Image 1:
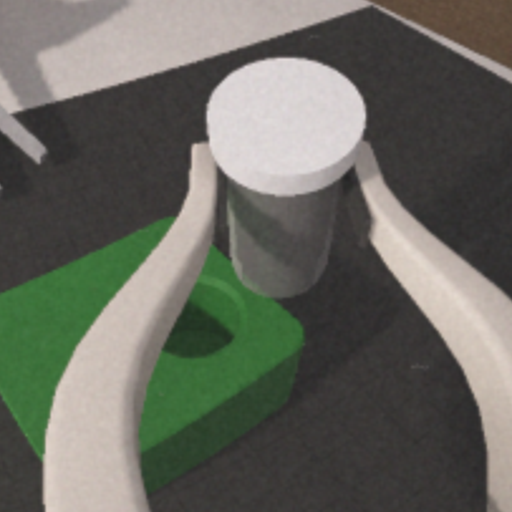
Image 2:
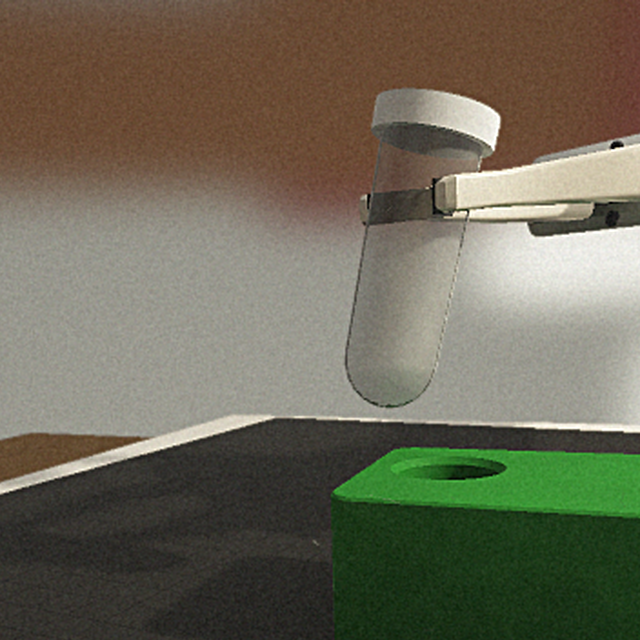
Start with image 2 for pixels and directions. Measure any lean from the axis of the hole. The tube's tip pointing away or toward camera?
toward
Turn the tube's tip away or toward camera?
away
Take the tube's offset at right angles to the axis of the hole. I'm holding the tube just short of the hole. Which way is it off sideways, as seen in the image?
Left.
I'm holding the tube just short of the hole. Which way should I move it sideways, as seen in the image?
Right.
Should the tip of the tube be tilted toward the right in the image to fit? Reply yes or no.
yes
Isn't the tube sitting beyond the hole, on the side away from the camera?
Yes
